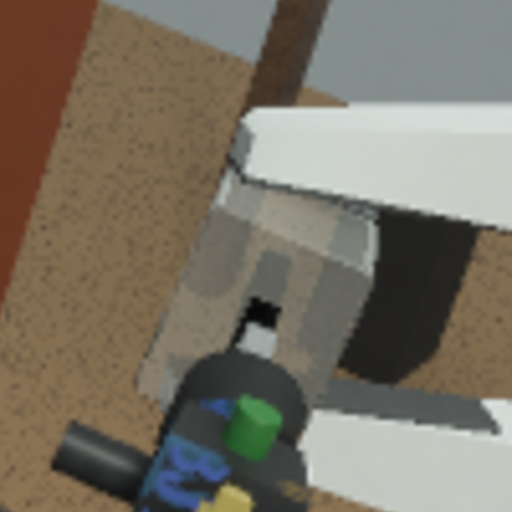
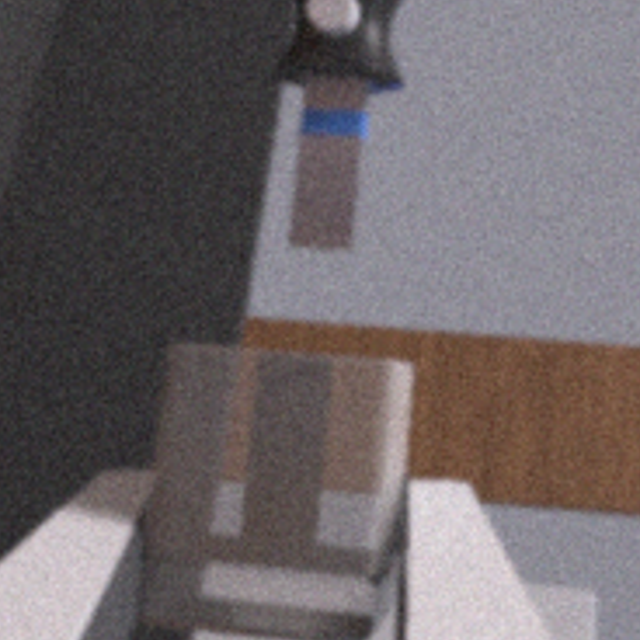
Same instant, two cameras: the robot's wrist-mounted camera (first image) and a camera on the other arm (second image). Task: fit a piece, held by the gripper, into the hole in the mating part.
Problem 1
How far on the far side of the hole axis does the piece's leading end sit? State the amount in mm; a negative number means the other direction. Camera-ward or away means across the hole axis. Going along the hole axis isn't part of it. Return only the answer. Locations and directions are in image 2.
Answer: -0.2

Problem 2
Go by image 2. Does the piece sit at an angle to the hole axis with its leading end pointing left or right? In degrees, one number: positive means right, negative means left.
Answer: 0

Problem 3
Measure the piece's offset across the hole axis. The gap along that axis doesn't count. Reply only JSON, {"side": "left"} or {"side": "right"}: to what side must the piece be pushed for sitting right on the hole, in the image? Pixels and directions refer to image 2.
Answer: {"side": "left"}
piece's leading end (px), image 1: (248, 356)
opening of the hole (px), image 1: (252, 333)
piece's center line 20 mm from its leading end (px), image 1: (227, 443)
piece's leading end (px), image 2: (322, 248)
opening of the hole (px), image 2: (296, 354)
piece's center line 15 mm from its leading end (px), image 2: (336, 100)
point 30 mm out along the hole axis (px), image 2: (326, 54)
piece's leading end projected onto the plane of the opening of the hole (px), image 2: (312, 355)
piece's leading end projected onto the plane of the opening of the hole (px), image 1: (258, 320)
